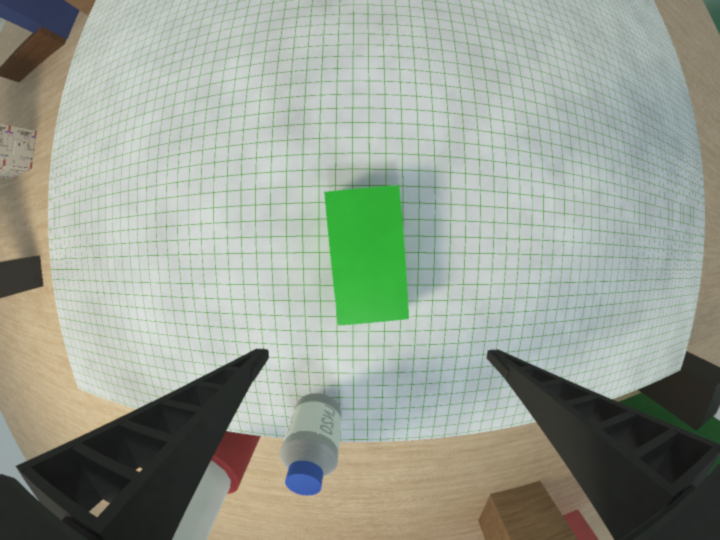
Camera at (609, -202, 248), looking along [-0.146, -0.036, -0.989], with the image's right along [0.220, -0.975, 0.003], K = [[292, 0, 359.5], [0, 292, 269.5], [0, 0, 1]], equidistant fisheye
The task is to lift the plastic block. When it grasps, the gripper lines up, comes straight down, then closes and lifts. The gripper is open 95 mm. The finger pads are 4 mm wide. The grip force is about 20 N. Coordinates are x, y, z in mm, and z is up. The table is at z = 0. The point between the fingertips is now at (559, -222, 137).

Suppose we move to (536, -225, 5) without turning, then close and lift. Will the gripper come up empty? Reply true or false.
true
